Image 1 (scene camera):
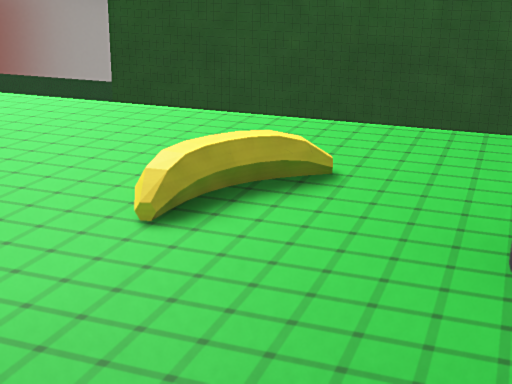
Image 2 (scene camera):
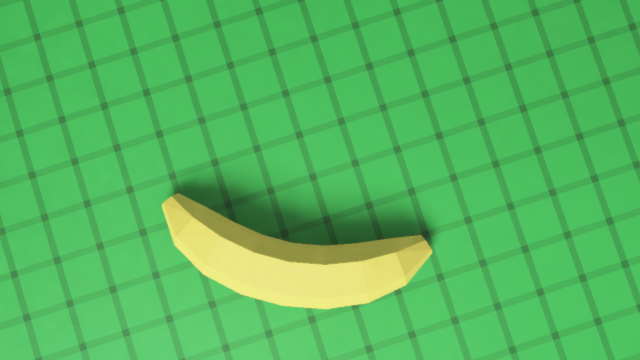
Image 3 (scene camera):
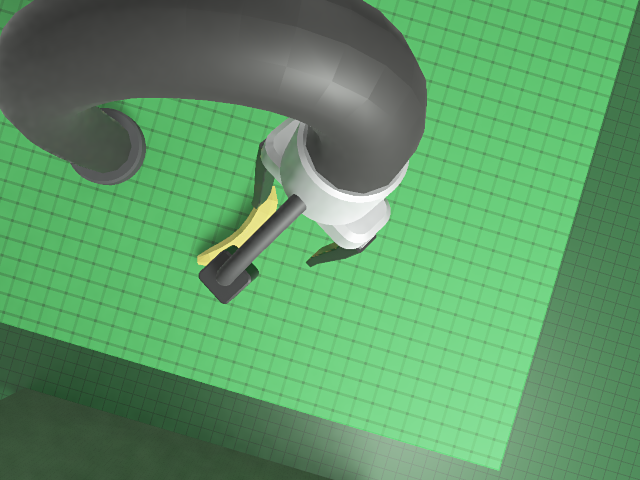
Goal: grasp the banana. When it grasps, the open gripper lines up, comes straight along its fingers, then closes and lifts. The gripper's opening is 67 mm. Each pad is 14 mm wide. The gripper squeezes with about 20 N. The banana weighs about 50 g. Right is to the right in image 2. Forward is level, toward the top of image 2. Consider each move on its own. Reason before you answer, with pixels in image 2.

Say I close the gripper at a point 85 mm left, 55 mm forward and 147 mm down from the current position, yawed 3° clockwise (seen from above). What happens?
Open fingertips: [141, 327] and [185, 171]
Their height above the table: 30 mm
Way in: clear.
Between the pads: nothing. They close 8 mm short of it.
Answer: The fingers miss it, and close on air.

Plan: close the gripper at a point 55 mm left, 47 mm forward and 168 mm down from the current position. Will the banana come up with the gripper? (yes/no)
Open fingertips: [226, 333] and [258, 191]
Their height above the table: 9 mm
Way in: clear.
The fingers overlap it by 19 mm from their tips.
Width at the pads: 30 mm
Once gripped, the pads press on it about 5° from head-on.
Weight: about 50 g
Center of mass: [290, 262]
The pads can hold that.
Answer: yes
